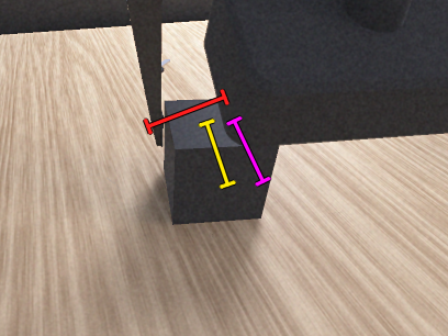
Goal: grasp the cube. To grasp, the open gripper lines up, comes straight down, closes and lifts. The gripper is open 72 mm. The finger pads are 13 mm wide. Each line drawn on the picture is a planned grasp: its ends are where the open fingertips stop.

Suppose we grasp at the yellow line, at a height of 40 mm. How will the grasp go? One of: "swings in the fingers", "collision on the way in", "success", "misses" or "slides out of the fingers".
success
